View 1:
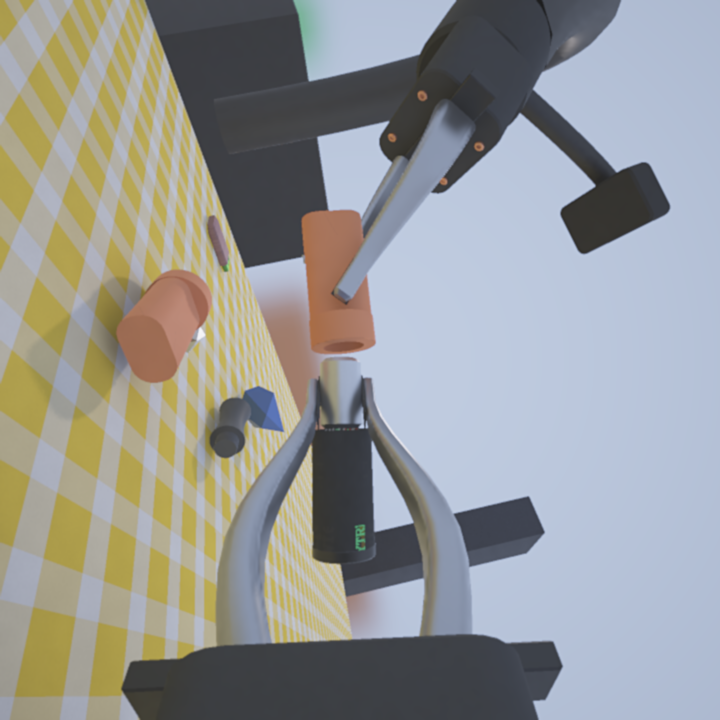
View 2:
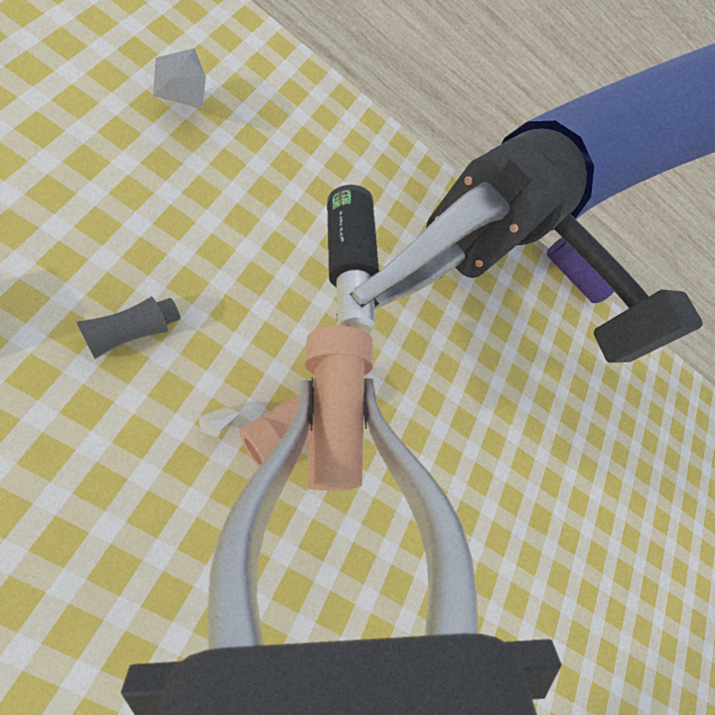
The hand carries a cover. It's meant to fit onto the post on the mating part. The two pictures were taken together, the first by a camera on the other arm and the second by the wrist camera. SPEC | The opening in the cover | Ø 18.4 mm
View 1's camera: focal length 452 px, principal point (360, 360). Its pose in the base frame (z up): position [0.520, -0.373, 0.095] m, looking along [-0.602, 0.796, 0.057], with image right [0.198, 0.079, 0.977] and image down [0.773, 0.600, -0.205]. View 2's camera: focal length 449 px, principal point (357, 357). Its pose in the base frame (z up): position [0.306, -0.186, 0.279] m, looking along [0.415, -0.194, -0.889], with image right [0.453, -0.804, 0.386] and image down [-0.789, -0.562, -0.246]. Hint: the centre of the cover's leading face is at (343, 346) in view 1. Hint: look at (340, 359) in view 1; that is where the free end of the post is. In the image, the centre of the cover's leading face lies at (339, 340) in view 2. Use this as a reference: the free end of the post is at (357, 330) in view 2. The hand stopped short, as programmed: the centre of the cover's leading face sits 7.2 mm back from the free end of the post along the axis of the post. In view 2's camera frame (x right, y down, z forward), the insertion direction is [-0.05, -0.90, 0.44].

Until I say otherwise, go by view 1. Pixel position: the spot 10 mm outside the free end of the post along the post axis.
(339, 336)
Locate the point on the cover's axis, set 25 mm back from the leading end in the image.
(338, 294)
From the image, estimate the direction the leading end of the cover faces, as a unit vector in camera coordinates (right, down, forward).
[0.10, 0.97, -0.21]
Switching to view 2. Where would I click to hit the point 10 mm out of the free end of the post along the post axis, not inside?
(358, 350)
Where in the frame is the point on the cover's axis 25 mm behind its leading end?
(337, 393)
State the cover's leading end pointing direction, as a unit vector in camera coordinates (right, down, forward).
[0.02, -0.92, 0.39]
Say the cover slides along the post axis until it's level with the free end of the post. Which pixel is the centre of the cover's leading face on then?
(339, 326)
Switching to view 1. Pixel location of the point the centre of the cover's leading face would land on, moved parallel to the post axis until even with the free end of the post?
(344, 362)
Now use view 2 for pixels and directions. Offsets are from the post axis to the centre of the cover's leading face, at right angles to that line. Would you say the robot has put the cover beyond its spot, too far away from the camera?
No
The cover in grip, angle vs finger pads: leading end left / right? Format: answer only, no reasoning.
right
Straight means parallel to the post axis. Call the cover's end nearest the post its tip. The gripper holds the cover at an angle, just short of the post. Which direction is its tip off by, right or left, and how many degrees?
Right, 4 degrees
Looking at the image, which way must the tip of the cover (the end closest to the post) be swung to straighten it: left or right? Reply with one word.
left
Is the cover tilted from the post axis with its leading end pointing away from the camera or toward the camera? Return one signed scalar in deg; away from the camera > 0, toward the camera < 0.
-3
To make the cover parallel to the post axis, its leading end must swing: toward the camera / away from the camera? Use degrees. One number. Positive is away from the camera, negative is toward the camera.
3
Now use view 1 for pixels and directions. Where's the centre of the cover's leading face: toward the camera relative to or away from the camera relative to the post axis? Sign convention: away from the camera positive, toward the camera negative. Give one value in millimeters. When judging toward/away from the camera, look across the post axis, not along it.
9
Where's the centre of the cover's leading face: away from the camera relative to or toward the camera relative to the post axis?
away
